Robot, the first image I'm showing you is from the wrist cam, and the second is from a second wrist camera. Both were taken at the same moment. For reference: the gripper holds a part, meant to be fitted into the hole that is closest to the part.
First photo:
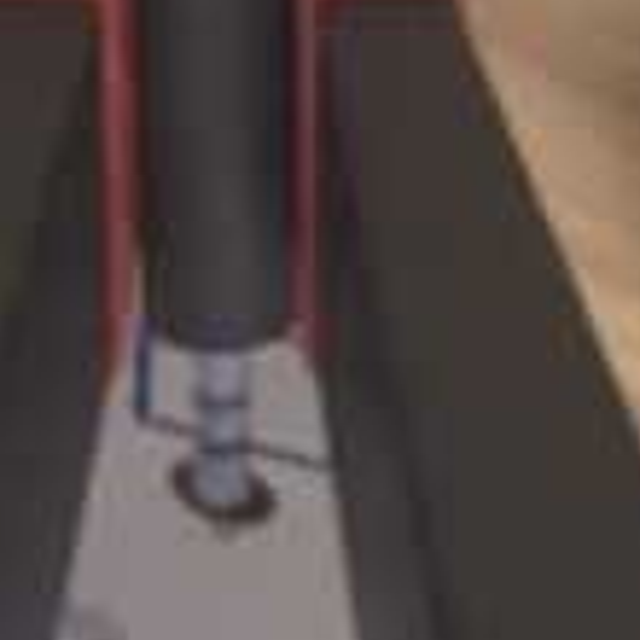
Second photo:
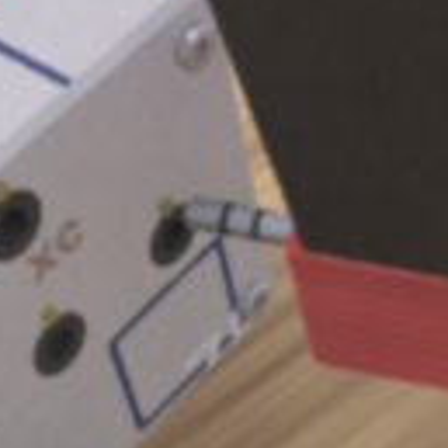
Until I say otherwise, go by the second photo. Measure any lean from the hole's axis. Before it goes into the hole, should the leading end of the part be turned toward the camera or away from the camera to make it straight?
away

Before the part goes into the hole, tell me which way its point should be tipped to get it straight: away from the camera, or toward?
Away

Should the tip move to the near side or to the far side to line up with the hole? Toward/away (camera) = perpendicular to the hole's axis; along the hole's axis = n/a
Far side

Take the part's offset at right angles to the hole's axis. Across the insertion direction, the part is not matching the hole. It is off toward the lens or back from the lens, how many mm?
Toward the lens, 3.6 mm.
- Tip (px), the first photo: (223,495)
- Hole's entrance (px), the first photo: (223,491)
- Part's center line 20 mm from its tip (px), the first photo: (218,227)
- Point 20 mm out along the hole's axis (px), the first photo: (316,234)
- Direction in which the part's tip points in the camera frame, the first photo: [0.02, 0.90, 0.43]
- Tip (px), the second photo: (189,211)
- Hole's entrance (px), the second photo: (173,235)
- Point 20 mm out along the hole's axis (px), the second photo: (320,317)
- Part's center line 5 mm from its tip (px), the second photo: (233,219)
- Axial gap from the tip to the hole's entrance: 2.6 mm
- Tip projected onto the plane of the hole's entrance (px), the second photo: (170,201)
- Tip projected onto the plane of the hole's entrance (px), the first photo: (211,529)
